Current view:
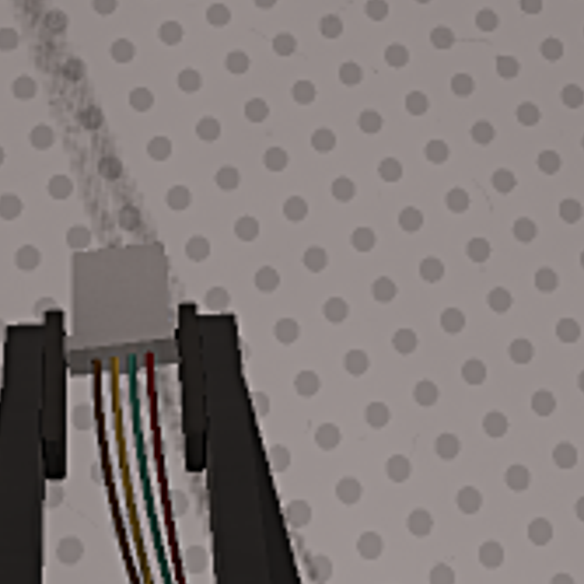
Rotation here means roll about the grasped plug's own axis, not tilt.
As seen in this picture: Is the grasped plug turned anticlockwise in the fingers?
Yes
